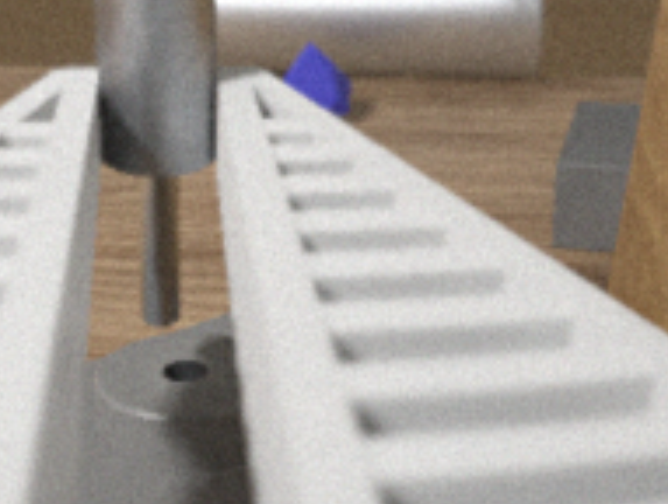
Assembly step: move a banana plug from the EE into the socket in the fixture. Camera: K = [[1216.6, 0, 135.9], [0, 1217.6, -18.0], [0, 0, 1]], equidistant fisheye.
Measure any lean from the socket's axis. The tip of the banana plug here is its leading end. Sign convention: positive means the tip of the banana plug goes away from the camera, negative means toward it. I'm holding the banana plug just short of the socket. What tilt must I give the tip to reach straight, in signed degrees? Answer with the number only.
-4

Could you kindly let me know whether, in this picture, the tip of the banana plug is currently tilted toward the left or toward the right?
The tip is tilted toward the left.

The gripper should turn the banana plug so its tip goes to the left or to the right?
So the tip goes to the right.

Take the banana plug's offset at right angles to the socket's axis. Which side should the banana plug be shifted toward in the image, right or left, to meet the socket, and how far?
Right, 2 mm

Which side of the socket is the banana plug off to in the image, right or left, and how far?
Left, 2 mm

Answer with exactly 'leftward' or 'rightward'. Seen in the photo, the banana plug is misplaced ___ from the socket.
leftward
